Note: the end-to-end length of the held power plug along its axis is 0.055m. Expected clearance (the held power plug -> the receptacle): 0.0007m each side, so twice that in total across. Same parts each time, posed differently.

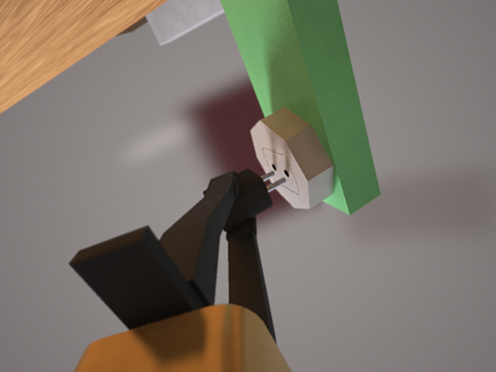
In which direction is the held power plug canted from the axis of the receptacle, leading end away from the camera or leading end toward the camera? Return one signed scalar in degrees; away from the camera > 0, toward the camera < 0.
-1
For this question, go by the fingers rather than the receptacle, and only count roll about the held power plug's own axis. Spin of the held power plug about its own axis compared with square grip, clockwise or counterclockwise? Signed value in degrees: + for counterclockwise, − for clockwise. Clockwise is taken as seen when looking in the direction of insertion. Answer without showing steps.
0
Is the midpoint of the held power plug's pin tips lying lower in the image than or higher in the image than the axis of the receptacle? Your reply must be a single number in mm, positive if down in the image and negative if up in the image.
3.5
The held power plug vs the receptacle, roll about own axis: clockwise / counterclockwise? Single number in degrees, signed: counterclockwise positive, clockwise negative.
0
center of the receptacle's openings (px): [280, 170]

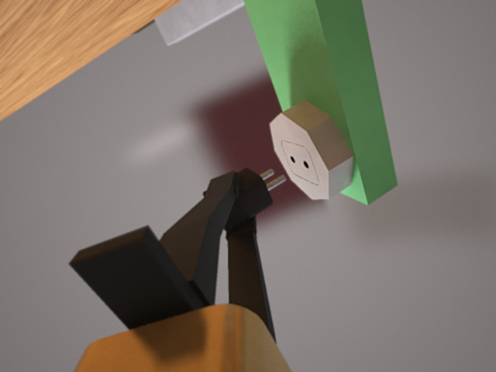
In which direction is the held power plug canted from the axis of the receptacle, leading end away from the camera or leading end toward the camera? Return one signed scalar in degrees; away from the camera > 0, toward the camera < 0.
0
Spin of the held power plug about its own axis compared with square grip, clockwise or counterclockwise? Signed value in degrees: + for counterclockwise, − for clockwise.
0
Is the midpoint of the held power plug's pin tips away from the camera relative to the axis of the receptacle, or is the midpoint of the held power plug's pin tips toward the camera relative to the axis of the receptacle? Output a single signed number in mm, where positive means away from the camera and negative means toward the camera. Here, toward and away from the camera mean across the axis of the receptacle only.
0.0
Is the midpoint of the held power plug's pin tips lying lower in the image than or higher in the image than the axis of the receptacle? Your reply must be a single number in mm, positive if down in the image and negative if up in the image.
0.0
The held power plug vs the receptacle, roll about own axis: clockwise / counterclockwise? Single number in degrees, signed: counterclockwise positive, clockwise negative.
0
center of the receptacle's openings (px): [299, 161]

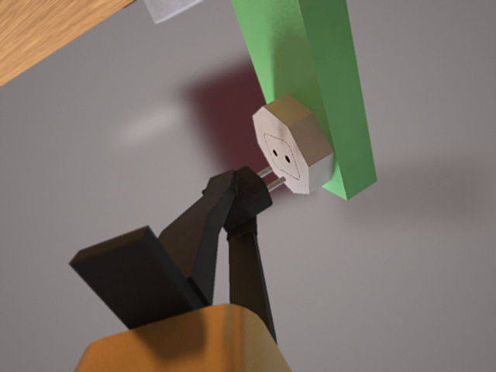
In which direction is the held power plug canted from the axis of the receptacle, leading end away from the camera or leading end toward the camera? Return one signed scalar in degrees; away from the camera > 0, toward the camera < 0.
0
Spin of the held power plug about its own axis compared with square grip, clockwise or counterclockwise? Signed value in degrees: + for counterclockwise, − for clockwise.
-11
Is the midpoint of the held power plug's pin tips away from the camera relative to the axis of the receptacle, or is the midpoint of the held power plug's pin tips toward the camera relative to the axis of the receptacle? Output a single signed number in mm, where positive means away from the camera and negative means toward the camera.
-1.8
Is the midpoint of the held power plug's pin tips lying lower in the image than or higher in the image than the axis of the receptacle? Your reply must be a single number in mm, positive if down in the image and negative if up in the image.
10.0
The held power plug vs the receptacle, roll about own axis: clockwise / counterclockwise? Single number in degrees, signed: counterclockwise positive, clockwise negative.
-7
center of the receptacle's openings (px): [281, 155]

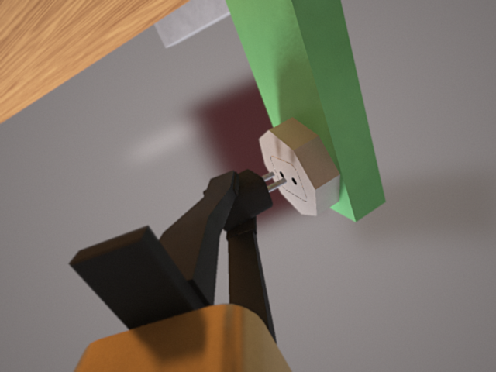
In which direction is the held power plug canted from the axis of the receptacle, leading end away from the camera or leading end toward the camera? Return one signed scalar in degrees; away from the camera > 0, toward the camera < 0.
2
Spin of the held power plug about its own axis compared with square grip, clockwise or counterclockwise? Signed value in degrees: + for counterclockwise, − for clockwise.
0
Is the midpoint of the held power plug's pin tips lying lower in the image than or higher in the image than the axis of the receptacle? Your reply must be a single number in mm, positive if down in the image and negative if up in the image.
-3.9
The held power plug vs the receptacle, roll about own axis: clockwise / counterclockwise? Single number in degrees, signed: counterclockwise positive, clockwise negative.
0
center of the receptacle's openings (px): [287, 177]

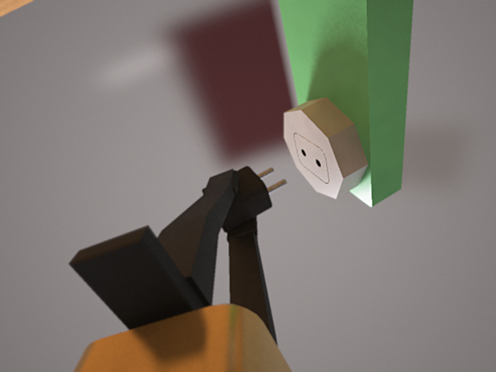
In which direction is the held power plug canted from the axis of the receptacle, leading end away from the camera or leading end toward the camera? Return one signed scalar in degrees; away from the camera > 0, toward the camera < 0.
0
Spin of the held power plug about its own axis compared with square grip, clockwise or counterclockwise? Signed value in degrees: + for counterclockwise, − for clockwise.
-14
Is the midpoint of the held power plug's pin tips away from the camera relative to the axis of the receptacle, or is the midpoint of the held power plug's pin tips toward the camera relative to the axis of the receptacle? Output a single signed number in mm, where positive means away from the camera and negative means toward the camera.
0.5
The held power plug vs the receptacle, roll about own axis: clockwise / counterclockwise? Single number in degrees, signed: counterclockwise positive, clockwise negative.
0
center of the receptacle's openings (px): [310, 157]

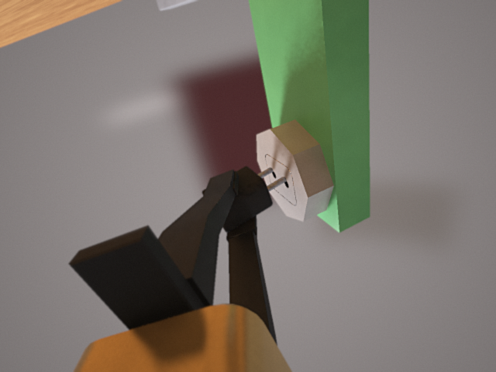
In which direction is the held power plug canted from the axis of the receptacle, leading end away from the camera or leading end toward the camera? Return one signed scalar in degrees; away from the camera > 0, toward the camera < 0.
-3
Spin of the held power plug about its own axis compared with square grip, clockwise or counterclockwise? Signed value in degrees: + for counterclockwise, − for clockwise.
-9
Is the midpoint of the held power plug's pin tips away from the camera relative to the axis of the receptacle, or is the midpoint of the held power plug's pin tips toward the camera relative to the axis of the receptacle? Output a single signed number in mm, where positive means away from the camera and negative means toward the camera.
-2.4
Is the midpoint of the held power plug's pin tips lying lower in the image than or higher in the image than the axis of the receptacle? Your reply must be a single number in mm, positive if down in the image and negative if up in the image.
-4.2
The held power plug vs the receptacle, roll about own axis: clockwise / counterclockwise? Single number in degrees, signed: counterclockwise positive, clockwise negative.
-2
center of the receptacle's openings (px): [280, 179]

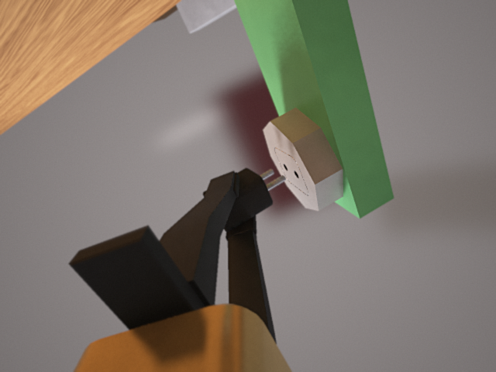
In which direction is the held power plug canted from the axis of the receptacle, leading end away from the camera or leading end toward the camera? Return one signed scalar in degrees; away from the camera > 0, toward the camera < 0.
6
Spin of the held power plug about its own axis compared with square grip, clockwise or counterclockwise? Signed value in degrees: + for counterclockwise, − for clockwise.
0
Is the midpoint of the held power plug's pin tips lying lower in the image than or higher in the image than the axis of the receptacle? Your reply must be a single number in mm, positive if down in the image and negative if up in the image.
-2.2
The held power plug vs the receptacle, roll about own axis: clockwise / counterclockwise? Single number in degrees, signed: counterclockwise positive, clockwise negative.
0
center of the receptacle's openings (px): [290, 170]
